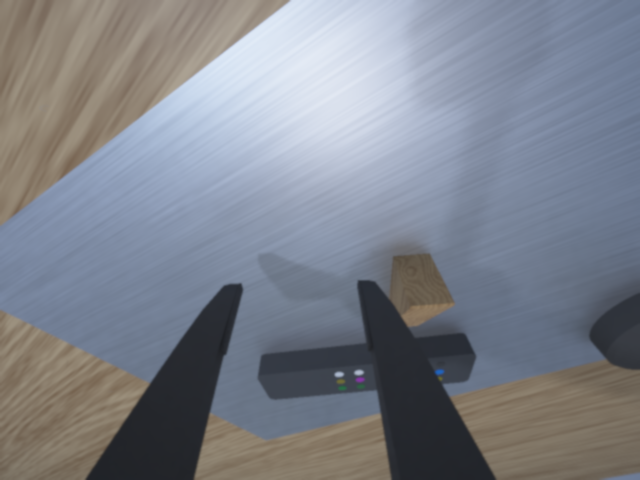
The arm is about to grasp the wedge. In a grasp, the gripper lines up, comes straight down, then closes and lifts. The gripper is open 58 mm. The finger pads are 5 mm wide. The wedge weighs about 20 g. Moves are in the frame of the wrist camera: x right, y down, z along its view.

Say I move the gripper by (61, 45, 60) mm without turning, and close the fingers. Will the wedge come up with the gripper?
No

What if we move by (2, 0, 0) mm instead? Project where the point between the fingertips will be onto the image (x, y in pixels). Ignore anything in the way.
(304, 284)

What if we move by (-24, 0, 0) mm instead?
(252, 284)
